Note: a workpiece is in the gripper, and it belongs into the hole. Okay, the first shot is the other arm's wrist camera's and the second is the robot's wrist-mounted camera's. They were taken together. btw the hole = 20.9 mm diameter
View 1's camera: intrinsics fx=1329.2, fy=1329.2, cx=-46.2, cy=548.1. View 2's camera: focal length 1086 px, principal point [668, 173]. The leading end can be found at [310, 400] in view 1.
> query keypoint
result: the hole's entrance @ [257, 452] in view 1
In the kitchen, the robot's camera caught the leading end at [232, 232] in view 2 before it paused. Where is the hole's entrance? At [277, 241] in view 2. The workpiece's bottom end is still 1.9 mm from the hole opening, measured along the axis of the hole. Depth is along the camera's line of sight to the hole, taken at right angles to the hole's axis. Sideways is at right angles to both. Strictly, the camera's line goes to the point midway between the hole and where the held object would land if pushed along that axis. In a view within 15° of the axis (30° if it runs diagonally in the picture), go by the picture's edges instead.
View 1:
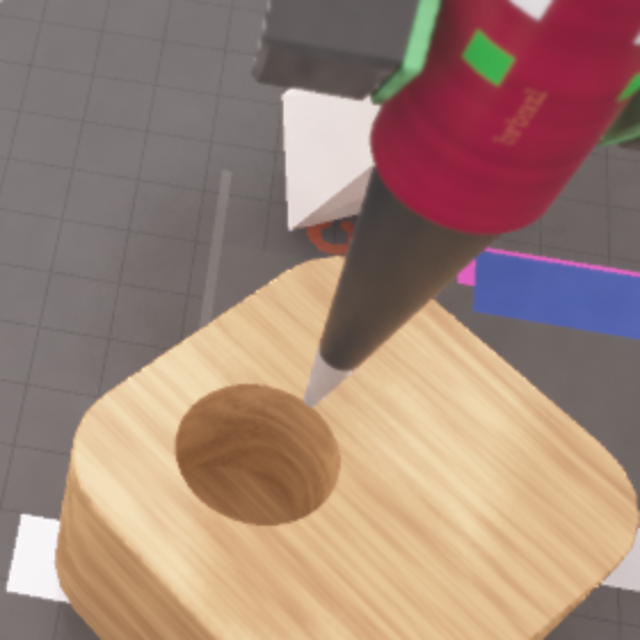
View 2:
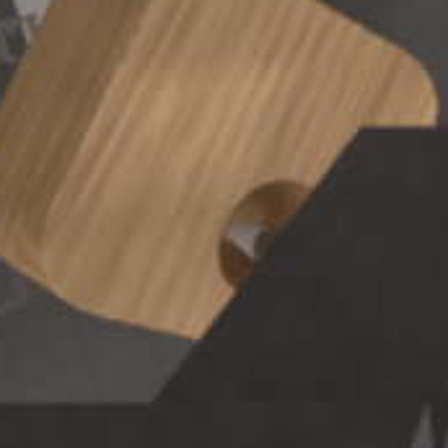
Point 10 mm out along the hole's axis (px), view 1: [275, 409]
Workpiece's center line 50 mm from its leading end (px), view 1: [489, 116]
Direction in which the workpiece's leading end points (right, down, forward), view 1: [-0.10, 0.43, 0.90]
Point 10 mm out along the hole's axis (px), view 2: [312, 257]
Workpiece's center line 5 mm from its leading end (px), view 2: [248, 238]
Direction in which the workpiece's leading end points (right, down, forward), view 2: [-0.76, -0.14, 0.63]
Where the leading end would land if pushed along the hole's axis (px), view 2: [225, 229]
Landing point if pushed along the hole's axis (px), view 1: [306, 408]
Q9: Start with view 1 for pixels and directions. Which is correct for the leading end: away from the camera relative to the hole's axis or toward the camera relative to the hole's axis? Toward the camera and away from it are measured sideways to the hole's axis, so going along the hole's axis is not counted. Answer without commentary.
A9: Away
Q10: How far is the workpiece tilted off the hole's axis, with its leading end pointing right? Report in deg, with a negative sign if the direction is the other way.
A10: -5
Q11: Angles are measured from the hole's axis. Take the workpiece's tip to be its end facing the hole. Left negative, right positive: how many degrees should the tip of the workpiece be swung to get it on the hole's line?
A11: 5°
